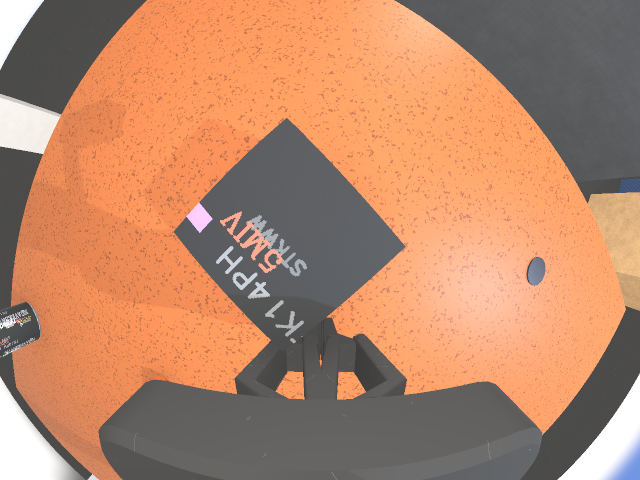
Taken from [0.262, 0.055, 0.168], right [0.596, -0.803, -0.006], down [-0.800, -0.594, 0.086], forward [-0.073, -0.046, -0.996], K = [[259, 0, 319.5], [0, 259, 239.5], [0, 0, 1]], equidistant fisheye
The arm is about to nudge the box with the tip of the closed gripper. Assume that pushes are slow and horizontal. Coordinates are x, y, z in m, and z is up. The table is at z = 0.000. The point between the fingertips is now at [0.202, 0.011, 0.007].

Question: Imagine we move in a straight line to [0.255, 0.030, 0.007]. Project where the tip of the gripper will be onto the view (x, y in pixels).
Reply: [346, 250]

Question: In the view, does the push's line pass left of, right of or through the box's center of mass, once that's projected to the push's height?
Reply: Right of it

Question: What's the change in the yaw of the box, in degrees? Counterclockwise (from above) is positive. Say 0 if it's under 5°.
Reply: 21

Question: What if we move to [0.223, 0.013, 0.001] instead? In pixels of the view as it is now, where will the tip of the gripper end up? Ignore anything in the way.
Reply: [336, 302]

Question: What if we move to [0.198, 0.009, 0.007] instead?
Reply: [319, 336]

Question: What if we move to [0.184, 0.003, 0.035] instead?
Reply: [312, 377]

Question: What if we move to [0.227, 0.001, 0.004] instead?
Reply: [354, 308]

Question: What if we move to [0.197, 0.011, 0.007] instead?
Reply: [315, 336]
